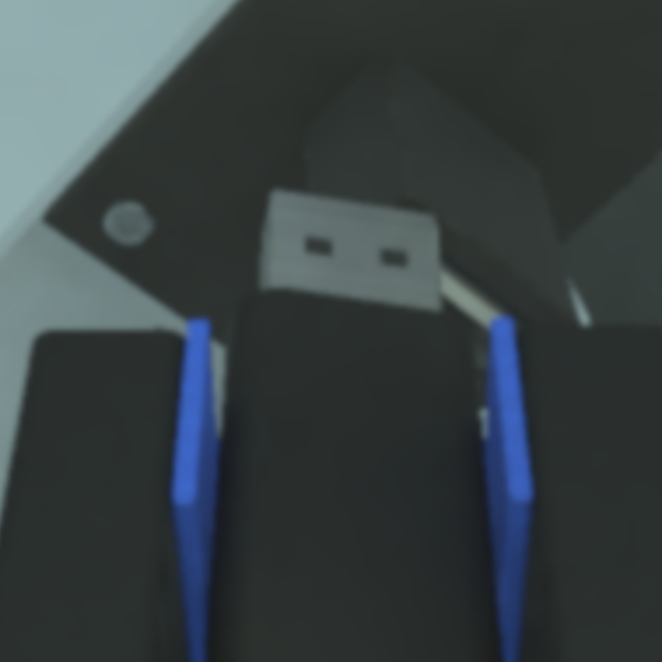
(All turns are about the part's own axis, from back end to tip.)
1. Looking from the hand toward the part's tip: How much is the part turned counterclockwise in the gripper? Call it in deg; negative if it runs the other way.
-12
